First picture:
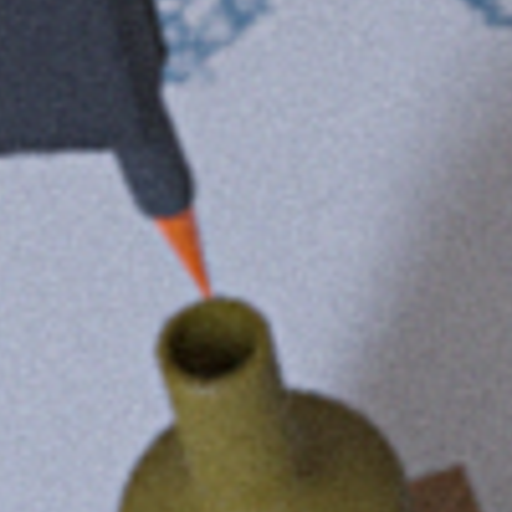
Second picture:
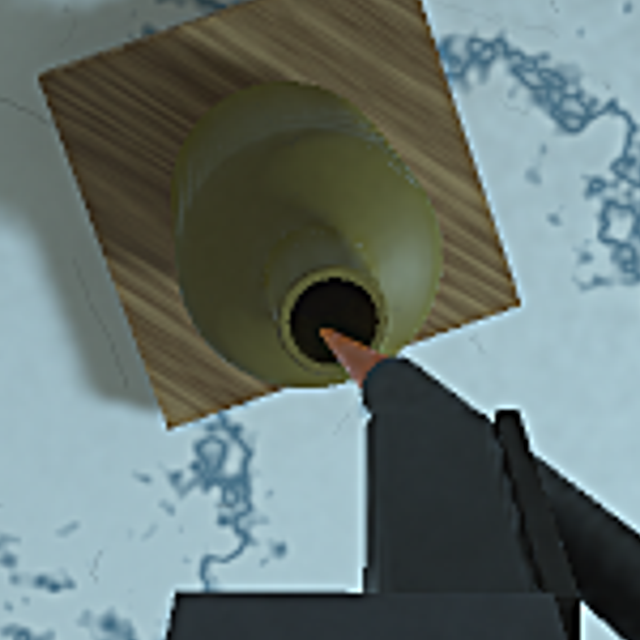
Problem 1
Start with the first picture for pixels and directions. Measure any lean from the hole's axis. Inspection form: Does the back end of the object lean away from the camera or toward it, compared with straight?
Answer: The back end leans 11° toward the camera.

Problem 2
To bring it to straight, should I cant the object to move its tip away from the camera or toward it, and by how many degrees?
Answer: Tip toward the camera, 11°

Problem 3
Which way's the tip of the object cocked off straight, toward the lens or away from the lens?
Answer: Away

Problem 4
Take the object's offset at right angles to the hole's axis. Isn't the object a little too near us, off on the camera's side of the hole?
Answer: No

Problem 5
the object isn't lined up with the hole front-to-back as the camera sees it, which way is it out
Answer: back, away from the camera

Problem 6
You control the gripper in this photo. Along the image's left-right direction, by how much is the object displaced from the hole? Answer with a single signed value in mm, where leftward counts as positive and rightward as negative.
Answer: -0.9 mm

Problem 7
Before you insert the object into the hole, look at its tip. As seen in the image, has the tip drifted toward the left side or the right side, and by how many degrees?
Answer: The right side, 3 degrees

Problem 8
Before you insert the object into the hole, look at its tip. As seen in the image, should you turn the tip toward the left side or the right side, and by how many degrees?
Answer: The left side, 3 degrees

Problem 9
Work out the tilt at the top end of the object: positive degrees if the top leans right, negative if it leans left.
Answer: -3°
